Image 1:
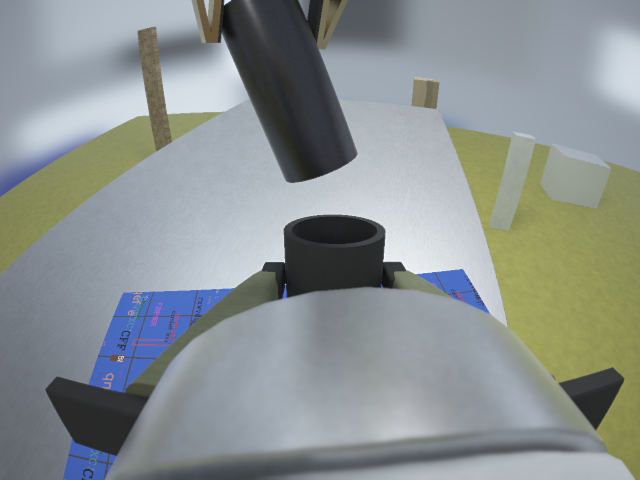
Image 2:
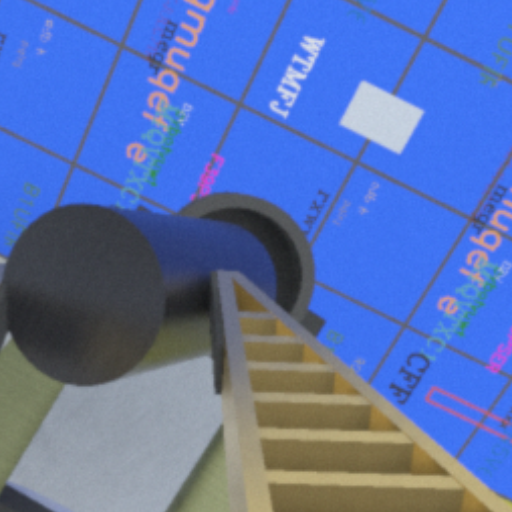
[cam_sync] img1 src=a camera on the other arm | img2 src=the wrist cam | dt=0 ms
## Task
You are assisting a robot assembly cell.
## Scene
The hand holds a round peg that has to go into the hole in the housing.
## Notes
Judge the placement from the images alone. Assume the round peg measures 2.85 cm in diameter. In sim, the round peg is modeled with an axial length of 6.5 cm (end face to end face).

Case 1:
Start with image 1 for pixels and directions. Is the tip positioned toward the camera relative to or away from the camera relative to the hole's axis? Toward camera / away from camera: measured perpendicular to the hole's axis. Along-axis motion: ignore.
Toward
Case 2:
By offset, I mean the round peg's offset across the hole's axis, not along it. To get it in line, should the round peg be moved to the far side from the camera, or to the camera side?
To the far side from the camera, 3.0 mm.
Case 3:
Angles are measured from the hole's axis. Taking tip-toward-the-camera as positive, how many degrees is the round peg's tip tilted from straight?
-7.8 degrees
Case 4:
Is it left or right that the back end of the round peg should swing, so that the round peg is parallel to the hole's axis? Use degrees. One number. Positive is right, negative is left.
20.5
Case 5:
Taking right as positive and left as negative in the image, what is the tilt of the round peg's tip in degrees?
20.5°
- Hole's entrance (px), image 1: [334, 228]
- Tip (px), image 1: [320, 165]
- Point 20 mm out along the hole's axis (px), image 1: [335, 178]
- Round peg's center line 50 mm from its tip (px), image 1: [268, 37]
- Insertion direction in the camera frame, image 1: [0.00, 0.94, 0.35]
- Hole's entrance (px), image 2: [233, 276]
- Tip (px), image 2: [213, 286]
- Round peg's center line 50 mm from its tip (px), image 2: [119, 292]
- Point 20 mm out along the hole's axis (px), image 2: [239, 285]
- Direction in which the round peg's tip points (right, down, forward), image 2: [0.37, -0.09, 0.93]
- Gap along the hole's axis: 25.5 mm
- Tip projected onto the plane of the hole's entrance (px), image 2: [209, 274]
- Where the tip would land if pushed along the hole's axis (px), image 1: [320, 230]
